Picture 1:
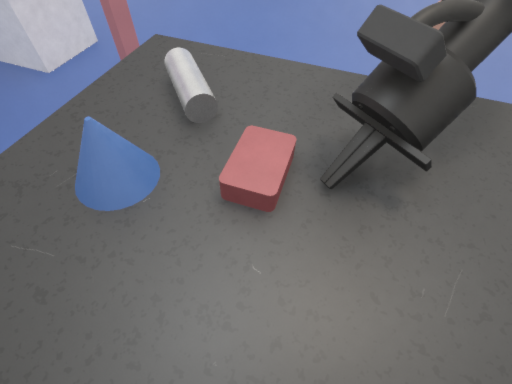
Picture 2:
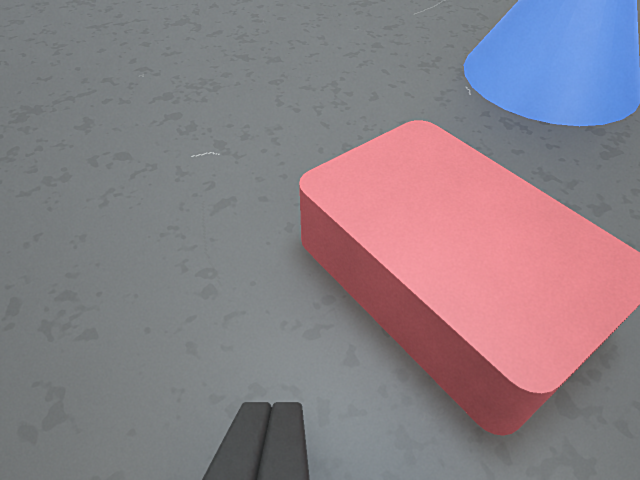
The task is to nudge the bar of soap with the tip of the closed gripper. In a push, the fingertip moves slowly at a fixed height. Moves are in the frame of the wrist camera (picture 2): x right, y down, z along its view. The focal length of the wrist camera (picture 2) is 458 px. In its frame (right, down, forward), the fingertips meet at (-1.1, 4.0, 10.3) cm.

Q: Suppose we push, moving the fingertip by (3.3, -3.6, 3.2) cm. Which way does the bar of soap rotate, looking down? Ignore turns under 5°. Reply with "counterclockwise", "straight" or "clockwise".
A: clockwise

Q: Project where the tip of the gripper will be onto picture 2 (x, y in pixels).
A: (395, 251)

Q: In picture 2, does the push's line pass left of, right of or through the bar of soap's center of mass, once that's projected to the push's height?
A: Left of it
